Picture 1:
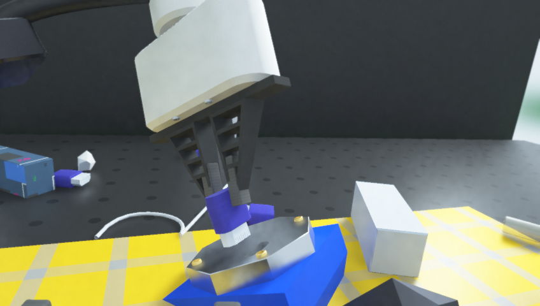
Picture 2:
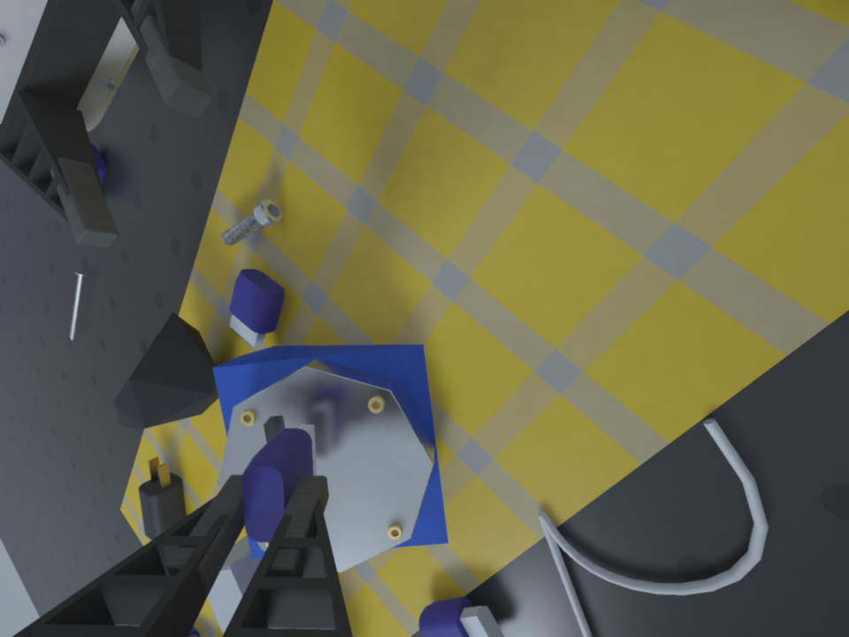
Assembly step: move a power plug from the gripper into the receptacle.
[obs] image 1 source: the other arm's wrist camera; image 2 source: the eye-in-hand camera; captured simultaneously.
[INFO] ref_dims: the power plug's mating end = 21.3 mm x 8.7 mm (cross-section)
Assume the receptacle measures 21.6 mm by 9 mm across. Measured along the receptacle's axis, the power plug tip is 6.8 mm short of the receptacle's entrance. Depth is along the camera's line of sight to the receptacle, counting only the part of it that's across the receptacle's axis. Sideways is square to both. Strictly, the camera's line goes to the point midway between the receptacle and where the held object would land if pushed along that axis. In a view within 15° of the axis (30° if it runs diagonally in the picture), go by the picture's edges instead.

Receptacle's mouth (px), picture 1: [258, 248]
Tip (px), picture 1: [239, 240]
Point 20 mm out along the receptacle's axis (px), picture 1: [248, 219]
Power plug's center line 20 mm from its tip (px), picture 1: [229, 211]
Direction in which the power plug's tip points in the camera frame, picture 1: [0.32, 0.95, 0.06]
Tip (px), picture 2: [304, 449]
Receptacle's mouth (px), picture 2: [277, 440]
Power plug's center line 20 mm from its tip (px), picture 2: [283, 478]
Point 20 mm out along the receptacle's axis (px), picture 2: [252, 466]
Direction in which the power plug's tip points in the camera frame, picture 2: [0.04, -0.14, 0.99]
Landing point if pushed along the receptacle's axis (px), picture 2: [310, 441]
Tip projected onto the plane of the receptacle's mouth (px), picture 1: [242, 249]
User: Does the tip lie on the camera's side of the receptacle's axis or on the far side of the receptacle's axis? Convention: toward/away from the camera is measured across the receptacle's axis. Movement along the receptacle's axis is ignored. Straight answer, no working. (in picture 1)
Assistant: Far side
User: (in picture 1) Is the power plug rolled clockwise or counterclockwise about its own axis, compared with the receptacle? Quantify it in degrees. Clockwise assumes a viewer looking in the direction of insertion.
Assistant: 7 degrees clockwise
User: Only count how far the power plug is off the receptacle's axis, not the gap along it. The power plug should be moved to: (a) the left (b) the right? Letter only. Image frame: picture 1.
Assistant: b
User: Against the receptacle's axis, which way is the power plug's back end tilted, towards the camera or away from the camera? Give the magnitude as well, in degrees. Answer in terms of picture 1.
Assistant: 0 degrees
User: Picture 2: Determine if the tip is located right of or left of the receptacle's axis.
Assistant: Right
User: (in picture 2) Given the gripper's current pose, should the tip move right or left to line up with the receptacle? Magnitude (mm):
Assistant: 11 mm left
